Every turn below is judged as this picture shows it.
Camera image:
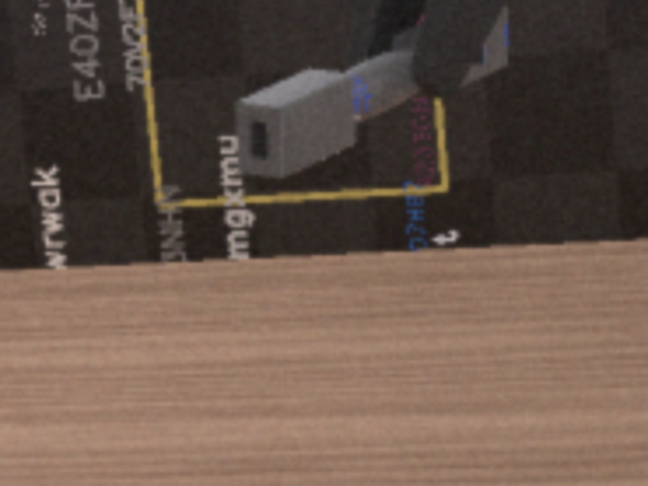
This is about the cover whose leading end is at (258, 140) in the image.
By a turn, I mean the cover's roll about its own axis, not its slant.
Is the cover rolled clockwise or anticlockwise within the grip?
Clockwise
